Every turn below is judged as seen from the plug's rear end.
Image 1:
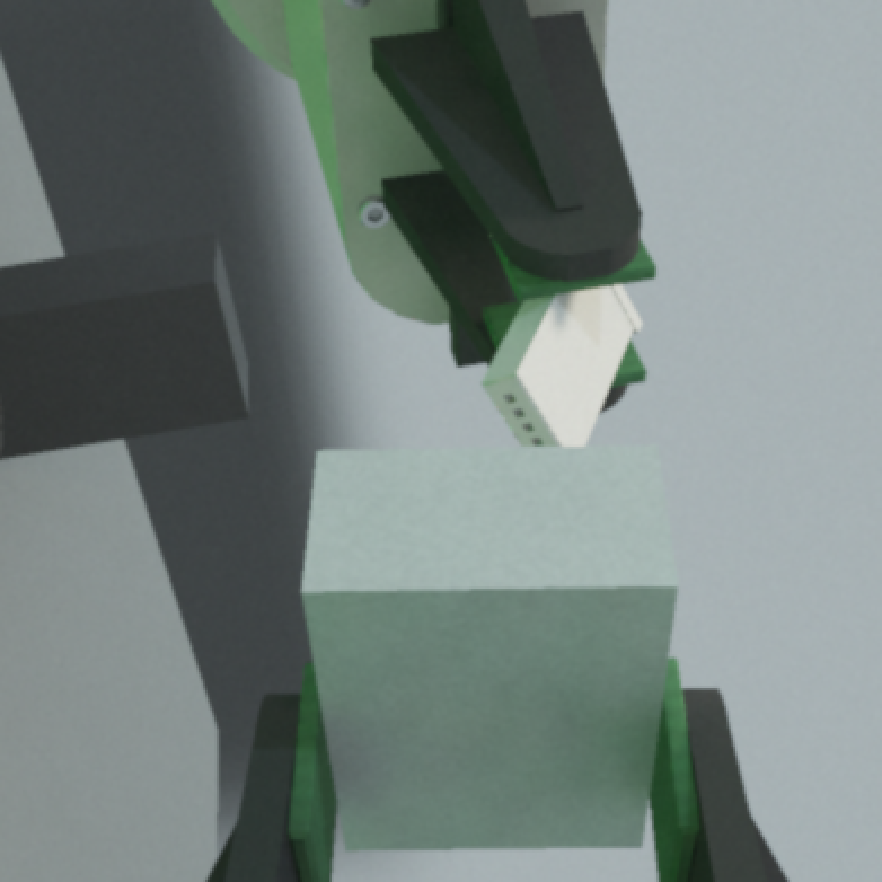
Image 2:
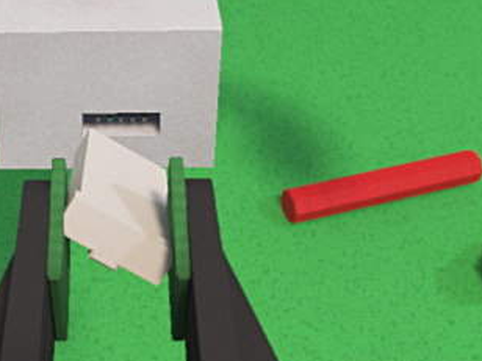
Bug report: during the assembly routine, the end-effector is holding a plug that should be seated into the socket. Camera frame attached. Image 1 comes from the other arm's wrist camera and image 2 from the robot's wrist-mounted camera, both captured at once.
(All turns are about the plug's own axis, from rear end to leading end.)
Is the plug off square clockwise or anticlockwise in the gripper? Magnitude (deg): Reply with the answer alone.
Clockwise, 31 degrees

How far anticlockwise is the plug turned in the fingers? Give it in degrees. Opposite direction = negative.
-31
